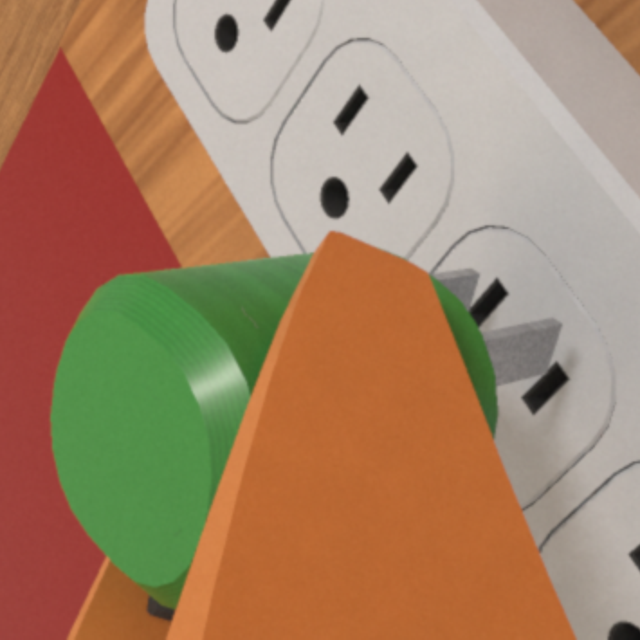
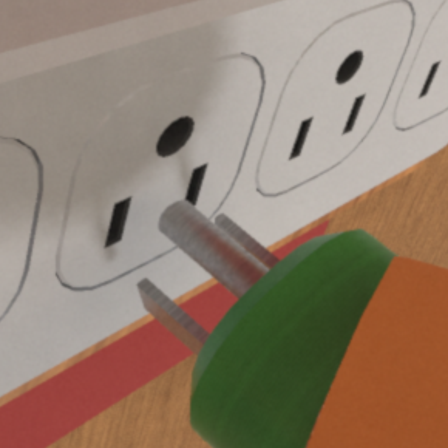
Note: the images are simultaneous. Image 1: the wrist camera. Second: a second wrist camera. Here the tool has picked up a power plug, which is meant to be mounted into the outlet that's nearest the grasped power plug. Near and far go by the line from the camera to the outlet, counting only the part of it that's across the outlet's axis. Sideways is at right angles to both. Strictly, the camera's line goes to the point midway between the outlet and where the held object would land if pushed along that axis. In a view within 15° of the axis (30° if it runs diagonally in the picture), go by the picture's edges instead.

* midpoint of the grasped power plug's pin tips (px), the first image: [497, 357]
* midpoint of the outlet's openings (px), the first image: [491, 370]
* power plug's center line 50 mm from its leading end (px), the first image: [141, 441]
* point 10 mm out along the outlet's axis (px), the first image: [438, 383]
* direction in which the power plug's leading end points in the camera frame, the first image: [0.71, -0.01, 0.70]
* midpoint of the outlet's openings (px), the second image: [165, 173]
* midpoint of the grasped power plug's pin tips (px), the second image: [176, 238]
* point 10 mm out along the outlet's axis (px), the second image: [222, 221]
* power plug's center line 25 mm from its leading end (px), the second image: [324, 365]
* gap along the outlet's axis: 5 mm
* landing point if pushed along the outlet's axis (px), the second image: [147, 213]
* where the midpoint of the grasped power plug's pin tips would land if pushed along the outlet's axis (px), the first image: [525, 351]
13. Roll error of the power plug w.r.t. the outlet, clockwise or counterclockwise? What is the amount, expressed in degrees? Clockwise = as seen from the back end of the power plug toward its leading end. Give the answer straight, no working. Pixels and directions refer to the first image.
counterclockwise, 24 degrees
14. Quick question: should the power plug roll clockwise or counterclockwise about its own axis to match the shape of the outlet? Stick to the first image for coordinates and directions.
clockwise
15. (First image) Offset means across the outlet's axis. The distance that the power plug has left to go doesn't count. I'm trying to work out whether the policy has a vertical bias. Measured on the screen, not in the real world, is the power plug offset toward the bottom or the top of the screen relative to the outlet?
Top
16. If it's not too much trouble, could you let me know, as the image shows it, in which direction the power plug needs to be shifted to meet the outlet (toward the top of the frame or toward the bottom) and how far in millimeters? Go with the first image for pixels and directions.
Toward the bottom of the frame, 1 mm
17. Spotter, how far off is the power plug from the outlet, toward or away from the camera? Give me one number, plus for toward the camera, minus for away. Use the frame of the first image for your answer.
+6 mm
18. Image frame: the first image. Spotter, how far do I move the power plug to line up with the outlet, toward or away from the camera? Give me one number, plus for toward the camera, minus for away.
-6 mm
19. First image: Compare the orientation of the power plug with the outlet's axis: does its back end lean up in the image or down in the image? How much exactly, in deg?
0 degrees
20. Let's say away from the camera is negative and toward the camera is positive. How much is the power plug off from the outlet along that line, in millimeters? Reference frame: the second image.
-3 mm
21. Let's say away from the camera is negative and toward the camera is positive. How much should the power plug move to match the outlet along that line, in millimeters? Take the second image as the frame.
+3 mm
